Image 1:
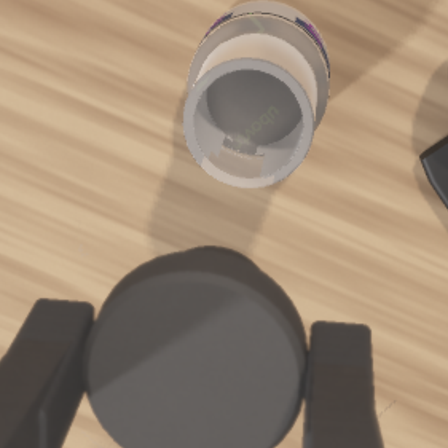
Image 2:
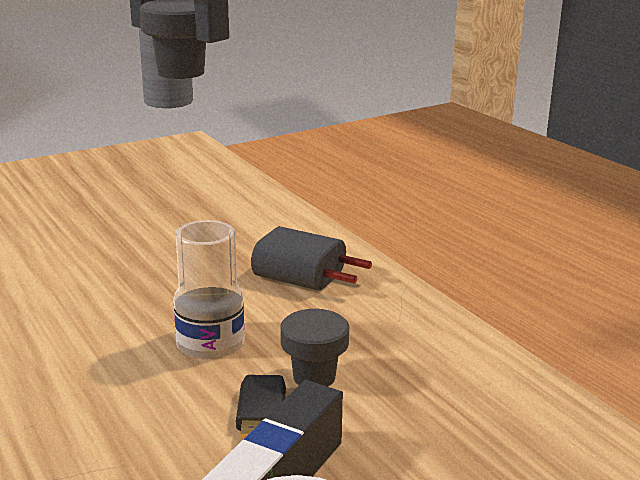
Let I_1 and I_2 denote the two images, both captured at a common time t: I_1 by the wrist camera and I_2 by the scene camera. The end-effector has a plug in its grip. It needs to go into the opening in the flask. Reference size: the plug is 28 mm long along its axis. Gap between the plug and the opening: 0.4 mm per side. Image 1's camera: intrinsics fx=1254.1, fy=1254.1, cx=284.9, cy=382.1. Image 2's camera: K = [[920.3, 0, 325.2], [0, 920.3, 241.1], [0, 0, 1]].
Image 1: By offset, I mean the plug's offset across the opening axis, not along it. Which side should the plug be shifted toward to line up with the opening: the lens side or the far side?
the lens side
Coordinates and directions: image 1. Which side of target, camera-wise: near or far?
Far.
